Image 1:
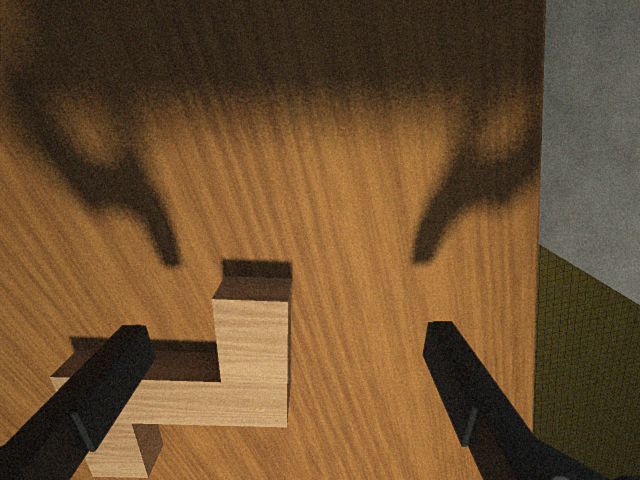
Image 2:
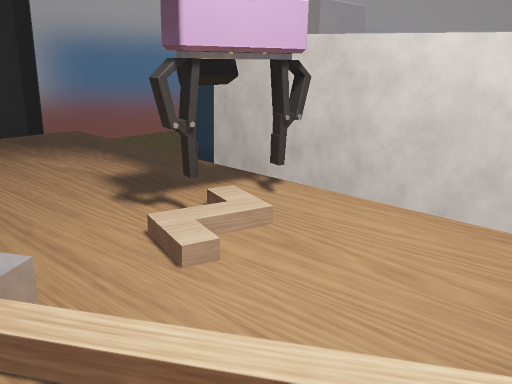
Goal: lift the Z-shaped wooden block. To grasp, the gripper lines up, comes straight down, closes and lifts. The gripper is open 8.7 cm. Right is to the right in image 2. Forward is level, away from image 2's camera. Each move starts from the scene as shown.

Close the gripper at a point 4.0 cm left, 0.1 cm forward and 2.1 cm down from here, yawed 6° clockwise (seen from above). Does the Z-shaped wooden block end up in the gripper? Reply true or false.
false

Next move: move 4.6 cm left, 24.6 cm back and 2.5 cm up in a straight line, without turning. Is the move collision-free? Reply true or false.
true

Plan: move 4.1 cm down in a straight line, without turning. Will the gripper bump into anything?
Yes

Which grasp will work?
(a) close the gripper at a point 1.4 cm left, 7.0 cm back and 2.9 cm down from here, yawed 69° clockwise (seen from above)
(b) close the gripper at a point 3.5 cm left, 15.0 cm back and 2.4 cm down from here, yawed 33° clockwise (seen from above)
(a)

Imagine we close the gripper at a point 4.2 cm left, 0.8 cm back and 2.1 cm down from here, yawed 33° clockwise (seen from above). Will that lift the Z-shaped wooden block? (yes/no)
no

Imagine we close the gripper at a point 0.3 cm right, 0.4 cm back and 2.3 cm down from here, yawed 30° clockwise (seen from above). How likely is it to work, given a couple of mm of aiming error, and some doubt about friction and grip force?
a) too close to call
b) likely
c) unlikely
a

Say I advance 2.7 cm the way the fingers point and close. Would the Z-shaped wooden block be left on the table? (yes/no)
no

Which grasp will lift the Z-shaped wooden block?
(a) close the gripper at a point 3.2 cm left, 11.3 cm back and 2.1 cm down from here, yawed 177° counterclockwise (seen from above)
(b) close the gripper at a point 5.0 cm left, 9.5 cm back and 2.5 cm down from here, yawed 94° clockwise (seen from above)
(a)

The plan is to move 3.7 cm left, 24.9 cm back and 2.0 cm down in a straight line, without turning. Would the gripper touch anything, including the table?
Yes

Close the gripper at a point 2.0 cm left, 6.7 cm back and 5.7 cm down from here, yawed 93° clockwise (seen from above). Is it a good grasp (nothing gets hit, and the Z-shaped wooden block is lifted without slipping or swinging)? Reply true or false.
false

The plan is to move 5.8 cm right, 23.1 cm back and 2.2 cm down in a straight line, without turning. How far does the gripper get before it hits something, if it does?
About 22.2 cm
